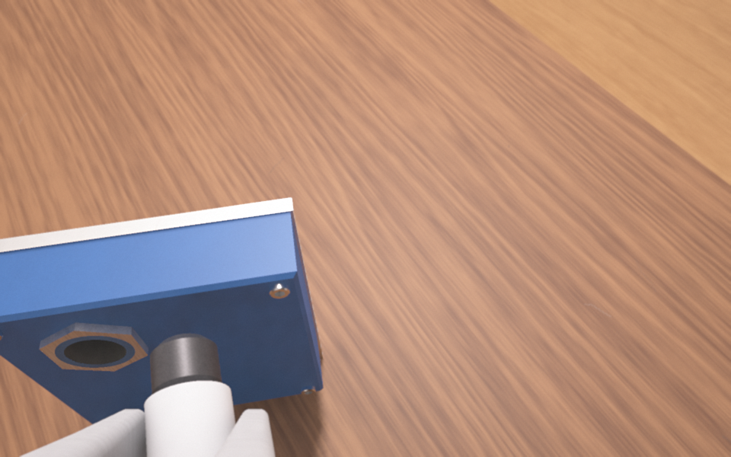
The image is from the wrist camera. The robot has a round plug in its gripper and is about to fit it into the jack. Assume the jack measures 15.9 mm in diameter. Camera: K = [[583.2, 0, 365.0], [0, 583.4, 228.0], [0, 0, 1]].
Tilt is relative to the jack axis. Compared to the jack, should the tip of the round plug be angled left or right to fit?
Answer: Right.
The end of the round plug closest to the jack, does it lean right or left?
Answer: It leans left.
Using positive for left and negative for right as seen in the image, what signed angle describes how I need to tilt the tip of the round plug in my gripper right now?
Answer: -5°
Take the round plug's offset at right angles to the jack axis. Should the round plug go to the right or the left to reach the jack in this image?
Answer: The left
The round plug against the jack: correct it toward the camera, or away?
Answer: away
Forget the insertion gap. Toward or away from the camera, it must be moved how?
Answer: Away from the camera
